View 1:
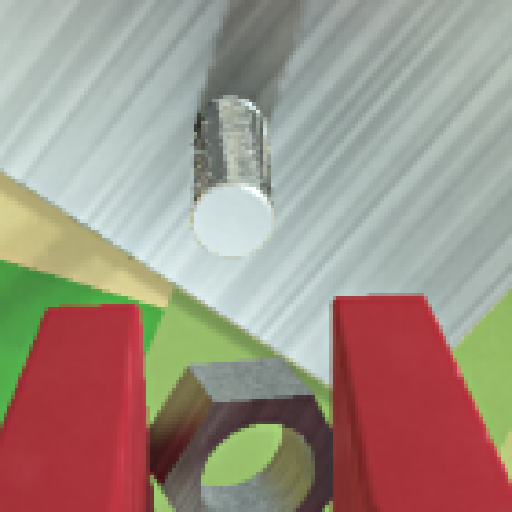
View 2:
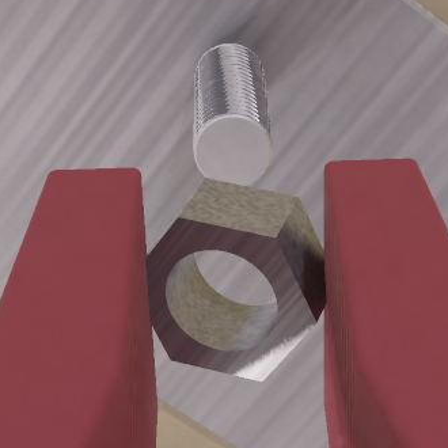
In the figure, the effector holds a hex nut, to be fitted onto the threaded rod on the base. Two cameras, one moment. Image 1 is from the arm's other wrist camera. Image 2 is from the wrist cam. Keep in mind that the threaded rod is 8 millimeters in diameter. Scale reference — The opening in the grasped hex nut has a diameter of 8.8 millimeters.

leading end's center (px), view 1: (228, 436)
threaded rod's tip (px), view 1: (232, 222)
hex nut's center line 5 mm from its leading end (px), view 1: (250, 466)
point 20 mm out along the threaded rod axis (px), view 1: (234, 325)
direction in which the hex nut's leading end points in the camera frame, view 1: [-0.33, -0.47, 0.82]
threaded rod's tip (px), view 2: (232, 152)
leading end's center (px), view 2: (247, 257)
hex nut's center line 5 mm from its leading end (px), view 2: (228, 289)
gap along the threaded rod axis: 31.3 mm
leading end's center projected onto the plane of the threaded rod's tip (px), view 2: (239, 119)
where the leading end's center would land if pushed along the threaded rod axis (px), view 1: (225, 255)

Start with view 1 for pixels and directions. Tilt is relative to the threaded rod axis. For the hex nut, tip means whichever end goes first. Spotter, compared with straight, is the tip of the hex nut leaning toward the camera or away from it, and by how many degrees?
Away from the camera, 5°

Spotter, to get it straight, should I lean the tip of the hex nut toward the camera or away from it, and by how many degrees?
Toward the camera, 5°

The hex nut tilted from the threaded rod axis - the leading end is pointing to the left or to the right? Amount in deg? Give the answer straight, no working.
left, 18°

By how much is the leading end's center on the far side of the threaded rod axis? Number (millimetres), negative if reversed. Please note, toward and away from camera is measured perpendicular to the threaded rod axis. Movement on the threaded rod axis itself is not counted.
+3.4
